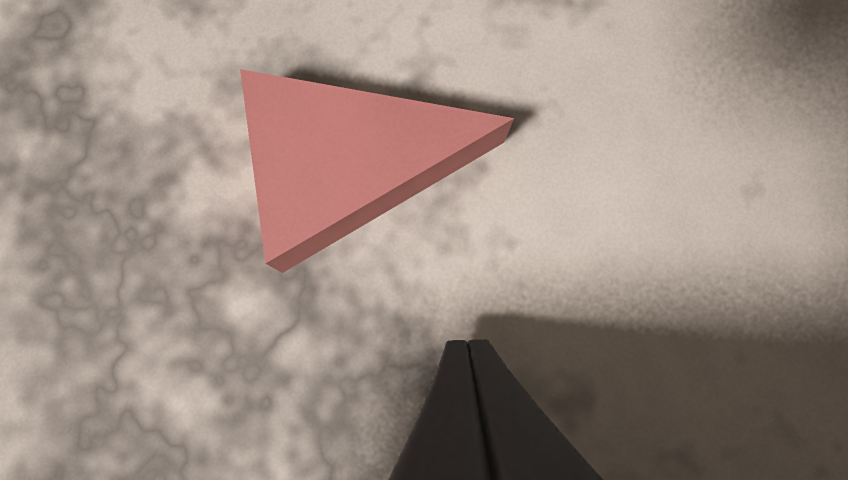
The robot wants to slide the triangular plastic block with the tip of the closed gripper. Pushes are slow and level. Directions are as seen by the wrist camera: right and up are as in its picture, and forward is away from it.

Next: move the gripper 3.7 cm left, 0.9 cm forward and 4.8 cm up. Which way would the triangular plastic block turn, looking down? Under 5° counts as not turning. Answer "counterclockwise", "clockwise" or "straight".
clockwise

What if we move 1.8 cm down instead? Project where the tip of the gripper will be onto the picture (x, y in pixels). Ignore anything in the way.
(468, 436)

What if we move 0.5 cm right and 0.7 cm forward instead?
(485, 347)
